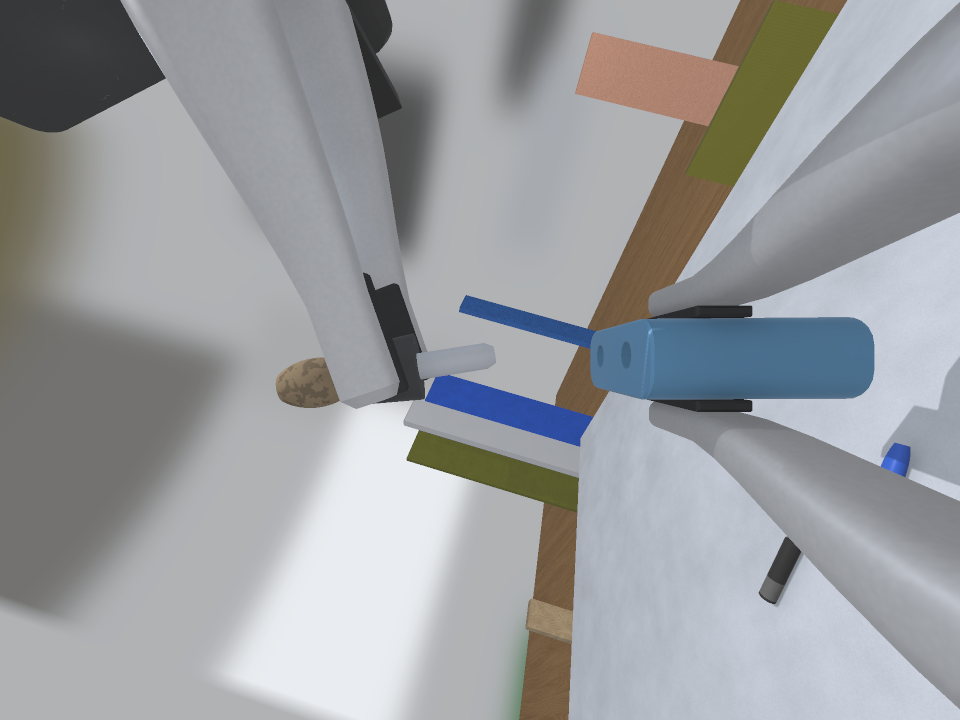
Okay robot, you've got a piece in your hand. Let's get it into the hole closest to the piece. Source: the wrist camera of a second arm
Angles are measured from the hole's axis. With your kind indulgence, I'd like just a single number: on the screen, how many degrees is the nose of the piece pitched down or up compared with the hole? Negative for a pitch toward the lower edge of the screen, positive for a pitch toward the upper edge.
+9°
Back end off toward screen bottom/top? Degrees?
Toward screen bottom, 9°
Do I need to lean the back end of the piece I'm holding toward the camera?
No.
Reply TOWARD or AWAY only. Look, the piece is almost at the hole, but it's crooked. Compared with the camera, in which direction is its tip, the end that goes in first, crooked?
AWAY
